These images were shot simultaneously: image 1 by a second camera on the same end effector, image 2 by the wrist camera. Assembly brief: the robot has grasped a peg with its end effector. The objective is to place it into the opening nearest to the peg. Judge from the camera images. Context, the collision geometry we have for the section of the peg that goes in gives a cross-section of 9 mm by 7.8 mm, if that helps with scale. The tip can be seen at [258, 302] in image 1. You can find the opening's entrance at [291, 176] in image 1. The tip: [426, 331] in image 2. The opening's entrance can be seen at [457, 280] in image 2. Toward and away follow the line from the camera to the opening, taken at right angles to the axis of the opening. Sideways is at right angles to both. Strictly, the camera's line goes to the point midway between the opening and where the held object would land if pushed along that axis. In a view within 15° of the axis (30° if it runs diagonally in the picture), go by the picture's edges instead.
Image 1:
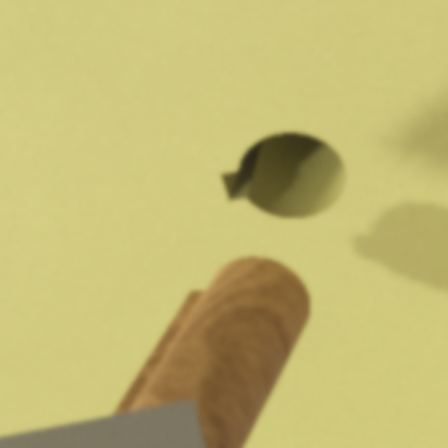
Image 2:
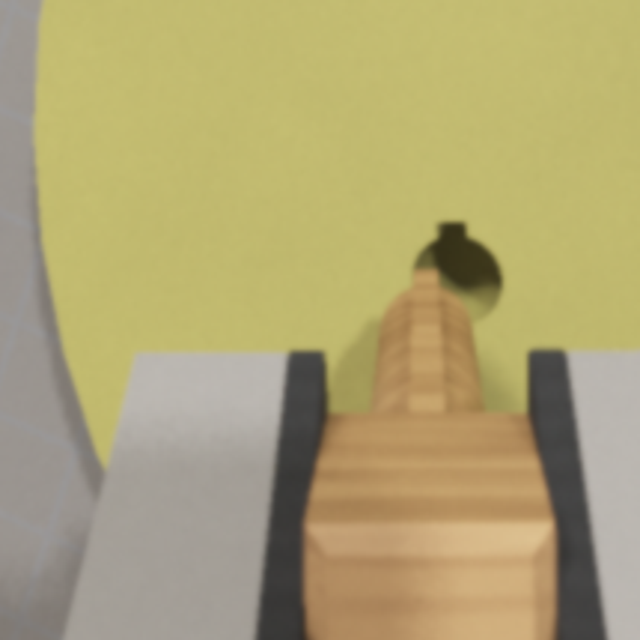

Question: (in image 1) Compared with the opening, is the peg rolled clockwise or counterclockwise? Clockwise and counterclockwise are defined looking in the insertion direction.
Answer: Clockwise
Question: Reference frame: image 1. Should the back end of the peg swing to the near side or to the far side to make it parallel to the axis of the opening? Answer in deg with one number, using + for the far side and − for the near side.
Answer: 9
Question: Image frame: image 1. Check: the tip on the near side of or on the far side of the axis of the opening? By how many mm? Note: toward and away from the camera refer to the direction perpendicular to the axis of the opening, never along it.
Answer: 0 mm
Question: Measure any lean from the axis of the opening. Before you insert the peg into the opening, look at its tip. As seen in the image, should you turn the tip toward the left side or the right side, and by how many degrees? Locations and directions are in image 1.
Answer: The left side, 8 degrees
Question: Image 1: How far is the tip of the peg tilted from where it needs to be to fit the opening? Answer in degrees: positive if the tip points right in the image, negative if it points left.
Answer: +8°
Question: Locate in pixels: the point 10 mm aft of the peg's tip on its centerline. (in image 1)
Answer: [217, 374]
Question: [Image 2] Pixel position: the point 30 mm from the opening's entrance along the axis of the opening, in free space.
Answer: [389, 393]
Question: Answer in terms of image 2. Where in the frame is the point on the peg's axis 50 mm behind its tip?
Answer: [429, 558]
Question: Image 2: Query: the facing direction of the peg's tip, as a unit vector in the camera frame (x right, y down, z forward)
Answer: [0.04, -0.03, 1.00]
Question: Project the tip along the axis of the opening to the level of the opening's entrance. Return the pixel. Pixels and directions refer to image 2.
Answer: [457, 280]
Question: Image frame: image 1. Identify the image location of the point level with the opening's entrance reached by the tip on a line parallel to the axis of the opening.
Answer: [291, 176]
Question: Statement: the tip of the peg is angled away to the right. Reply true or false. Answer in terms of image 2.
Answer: false
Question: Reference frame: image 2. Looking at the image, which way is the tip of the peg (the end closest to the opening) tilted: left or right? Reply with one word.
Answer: left
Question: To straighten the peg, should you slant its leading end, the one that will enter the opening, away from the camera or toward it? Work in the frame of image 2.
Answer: toward
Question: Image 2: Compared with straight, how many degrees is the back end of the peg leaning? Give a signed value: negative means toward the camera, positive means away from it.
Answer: -10°
